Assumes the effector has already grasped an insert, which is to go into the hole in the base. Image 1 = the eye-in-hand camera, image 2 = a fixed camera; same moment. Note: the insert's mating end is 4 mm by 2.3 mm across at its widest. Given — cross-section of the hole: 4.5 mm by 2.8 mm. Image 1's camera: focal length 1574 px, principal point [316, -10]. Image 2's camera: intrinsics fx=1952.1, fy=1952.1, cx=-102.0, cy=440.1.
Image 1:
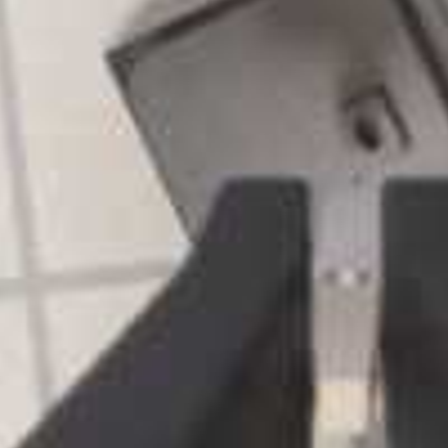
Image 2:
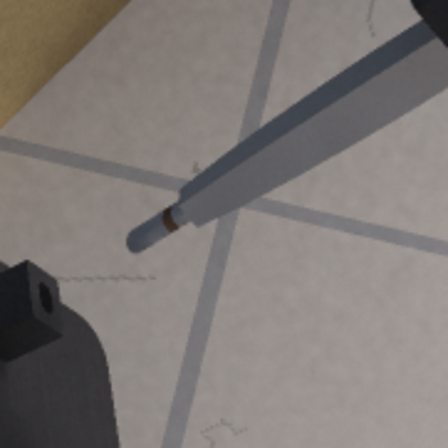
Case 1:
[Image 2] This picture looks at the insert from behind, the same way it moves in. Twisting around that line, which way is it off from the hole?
Clockwise.
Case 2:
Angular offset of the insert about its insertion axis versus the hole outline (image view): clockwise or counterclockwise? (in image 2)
clockwise
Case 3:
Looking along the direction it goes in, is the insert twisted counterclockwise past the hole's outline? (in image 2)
No.
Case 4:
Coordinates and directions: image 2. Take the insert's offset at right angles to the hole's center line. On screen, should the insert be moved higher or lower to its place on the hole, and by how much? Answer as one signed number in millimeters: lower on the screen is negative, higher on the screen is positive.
-1 mm
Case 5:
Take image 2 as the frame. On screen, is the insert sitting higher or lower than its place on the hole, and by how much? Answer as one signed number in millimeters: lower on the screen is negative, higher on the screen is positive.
+1 mm
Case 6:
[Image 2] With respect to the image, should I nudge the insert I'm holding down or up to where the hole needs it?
down
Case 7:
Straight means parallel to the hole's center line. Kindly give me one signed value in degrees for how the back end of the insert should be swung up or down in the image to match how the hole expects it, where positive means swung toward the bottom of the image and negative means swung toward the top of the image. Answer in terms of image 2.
+6°
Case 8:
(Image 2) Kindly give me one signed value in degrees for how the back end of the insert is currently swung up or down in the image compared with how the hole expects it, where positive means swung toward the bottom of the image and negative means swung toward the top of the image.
-6°
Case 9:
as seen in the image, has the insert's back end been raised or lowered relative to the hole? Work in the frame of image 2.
it's been raised.
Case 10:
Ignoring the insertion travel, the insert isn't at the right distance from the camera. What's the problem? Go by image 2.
It's too far from the camera.
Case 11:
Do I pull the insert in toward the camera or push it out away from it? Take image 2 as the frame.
Pull it in toward the camera, 4 mm.
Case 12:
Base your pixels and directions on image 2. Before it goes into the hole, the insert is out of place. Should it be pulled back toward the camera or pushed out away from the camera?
Pulled back
